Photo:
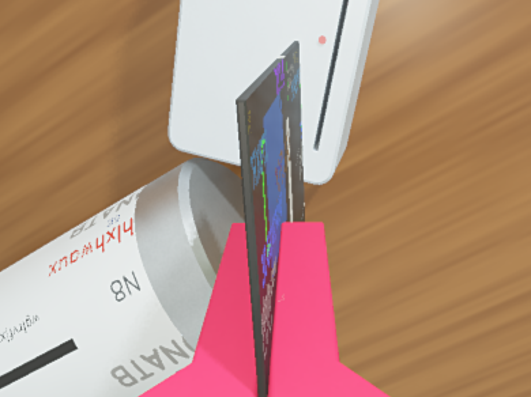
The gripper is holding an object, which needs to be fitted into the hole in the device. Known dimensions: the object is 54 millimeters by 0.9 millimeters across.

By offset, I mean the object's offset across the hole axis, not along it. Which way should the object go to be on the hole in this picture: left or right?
right
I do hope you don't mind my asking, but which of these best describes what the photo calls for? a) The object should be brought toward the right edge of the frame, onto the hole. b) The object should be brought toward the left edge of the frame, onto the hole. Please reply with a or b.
a
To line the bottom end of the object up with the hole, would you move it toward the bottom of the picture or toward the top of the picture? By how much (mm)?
up, 24 mm
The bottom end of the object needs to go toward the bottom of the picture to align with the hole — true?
no
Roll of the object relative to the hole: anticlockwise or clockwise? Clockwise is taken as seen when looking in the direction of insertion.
anticlockwise
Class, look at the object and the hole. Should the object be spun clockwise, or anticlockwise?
clockwise
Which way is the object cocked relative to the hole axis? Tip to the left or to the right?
left
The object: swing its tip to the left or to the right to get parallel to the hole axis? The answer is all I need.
right
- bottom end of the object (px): [301, 175]
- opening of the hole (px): [336, 43]
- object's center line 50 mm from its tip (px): [285, 255]
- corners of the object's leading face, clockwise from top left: [294, 48], [299, 48], [307, 284], [303, 284]
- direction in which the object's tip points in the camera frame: [0.00, -0.45, 0.90]
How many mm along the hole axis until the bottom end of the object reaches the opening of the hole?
Hard to tell from nearly end-on: probably 27 to 46 mm. A look from the side would settle it.
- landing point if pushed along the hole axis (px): [323, 142]
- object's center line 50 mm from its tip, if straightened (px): [248, 256]
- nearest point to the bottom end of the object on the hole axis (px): [316, 55]
